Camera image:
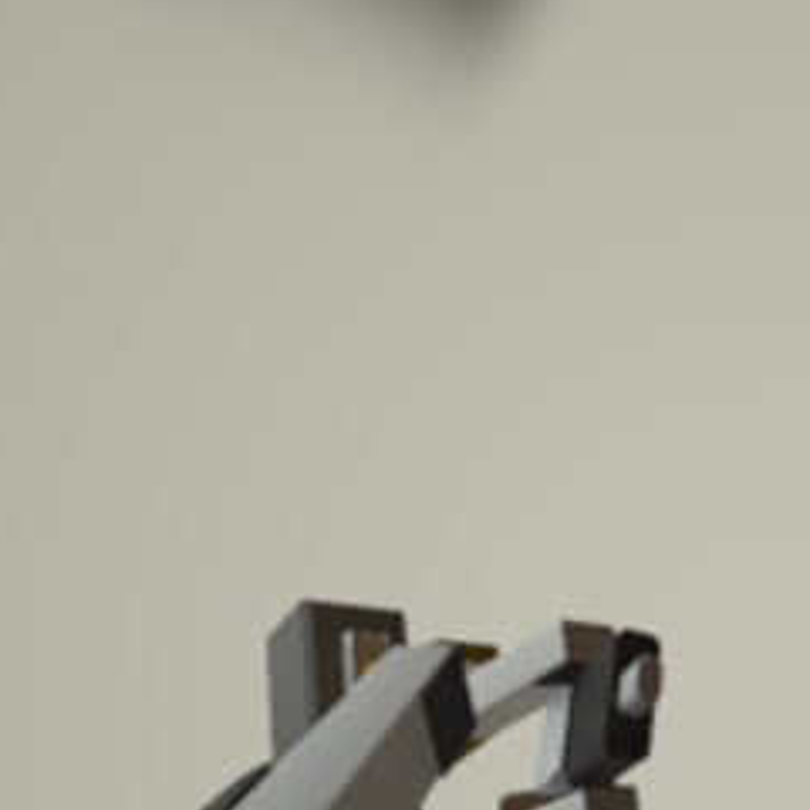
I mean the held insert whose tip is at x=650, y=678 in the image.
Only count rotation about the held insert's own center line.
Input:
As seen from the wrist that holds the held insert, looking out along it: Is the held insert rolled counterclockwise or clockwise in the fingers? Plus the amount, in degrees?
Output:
counterclockwise, 14°
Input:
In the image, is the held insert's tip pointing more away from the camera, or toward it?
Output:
toward
